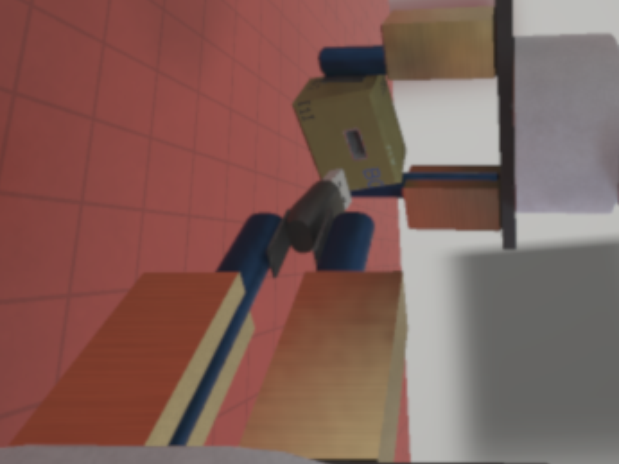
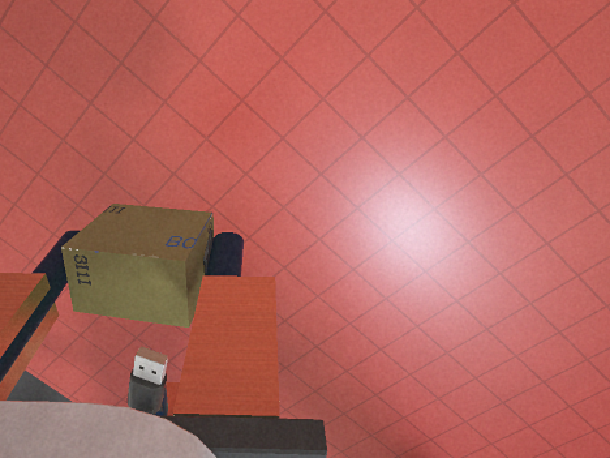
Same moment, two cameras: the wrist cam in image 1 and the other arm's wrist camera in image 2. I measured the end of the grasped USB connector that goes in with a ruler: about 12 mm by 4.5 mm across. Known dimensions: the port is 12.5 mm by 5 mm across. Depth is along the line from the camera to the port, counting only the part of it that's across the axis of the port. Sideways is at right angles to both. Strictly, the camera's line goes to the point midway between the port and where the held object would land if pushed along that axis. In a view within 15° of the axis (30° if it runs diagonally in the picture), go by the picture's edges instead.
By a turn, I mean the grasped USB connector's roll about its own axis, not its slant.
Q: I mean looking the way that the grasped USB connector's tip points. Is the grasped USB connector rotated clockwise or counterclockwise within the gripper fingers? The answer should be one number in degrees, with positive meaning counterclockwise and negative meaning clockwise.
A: +11.5

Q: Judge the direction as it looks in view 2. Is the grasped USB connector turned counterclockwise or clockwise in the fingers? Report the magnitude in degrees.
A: 11.5° clockwise
